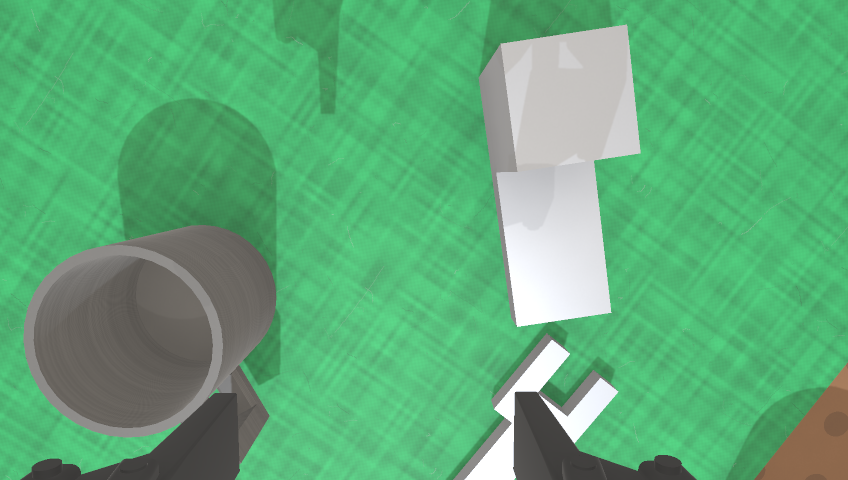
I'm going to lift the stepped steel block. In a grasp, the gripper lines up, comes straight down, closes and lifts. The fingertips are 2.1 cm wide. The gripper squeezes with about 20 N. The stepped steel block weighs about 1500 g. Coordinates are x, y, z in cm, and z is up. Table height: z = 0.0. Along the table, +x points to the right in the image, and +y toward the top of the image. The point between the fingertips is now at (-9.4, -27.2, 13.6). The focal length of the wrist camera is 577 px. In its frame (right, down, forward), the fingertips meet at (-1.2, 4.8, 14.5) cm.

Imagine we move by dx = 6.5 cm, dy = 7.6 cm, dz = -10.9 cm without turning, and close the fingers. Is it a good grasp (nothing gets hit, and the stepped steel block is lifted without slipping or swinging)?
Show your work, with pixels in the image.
Open fingertips: (464, 146) and (626, 147)
Their height above the table: 2.7 cm
Way in: clear.
The fingers overlap it by 4.4 cm from their tips.
Width at the pads: 4.6 cm
Once gripped, the pads press on it about 5° from head-on.
Weight: about 1500 g
Center of mass: (549, 149), 0.2 cm horizontally from the middle of where it's gripped
The pads can hold that.
Answer: Yes
